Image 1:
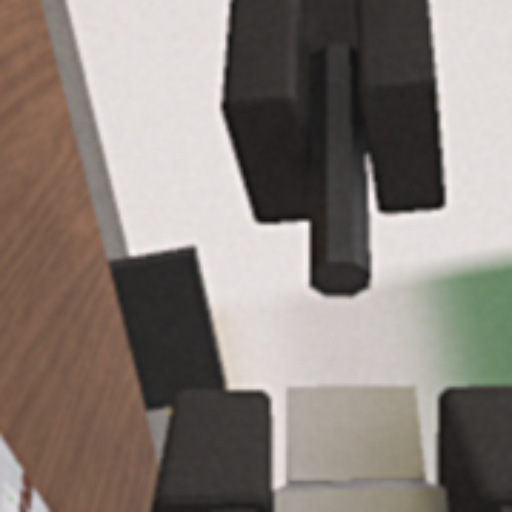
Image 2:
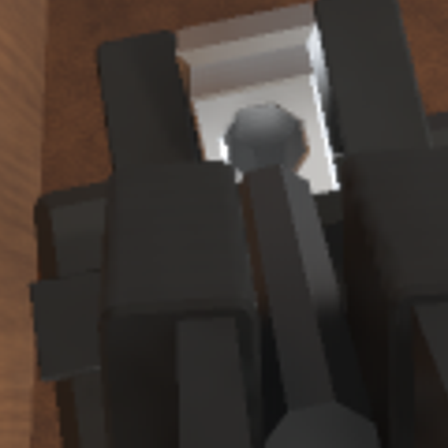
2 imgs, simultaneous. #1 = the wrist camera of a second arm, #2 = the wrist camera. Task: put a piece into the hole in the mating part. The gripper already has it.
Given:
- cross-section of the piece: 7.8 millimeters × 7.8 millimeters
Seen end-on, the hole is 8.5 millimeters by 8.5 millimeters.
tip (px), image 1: (339, 280)
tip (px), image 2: (271, 205)
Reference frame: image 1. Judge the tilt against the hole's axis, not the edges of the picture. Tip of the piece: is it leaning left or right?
Left.
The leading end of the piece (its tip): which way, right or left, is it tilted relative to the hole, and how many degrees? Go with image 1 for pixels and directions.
Left, 3°
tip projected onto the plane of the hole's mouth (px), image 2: (263, 127)
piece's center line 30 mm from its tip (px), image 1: (337, 109)
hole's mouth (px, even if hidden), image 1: (347, 416)
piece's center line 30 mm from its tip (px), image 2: (306, 379)
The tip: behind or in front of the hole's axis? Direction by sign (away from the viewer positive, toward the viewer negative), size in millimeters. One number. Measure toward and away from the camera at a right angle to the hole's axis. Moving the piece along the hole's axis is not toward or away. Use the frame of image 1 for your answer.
2.1
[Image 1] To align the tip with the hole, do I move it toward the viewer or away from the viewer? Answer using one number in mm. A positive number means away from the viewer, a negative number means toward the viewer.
-2.1
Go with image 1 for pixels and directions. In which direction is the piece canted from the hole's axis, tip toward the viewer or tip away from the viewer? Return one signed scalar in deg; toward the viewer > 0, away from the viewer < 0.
-1
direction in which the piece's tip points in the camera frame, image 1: [-0.03, 0.77, -0.63]
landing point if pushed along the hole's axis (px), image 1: (349, 425)
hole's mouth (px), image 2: (264, 145)
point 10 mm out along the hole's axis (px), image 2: (268, 182)
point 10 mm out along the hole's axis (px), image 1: (342, 340)
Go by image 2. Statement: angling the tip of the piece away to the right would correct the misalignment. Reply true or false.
true
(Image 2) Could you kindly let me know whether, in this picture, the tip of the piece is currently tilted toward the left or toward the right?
The tip is tilted toward the left.
